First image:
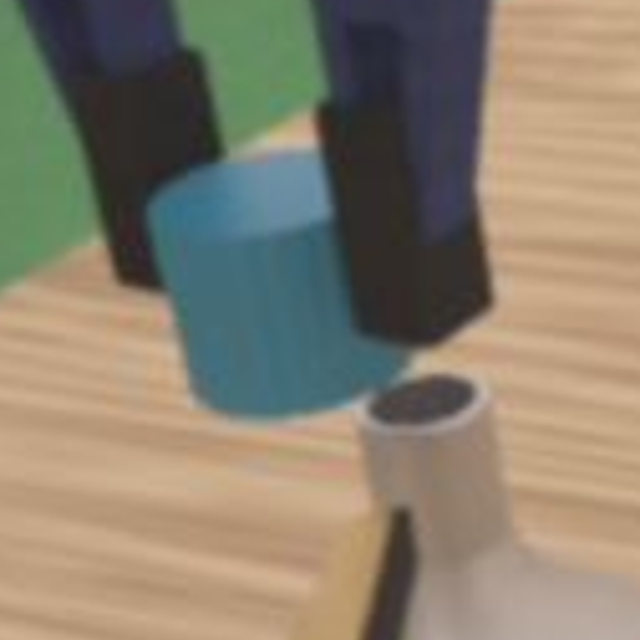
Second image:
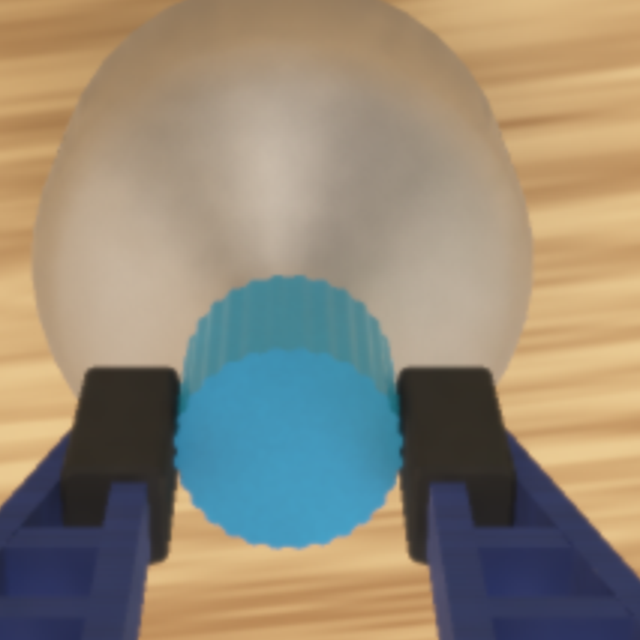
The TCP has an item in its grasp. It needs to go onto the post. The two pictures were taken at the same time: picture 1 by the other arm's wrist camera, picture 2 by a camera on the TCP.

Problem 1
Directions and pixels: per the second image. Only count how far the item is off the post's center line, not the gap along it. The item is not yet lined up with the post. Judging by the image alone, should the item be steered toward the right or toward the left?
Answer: Toward the left

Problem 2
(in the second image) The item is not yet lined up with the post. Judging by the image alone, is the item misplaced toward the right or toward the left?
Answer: Toward the right

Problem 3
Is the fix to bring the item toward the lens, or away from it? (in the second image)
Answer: Away from the lens, 12 mm.

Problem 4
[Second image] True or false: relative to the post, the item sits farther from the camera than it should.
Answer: False

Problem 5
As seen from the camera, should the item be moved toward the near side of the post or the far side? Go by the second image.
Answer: far
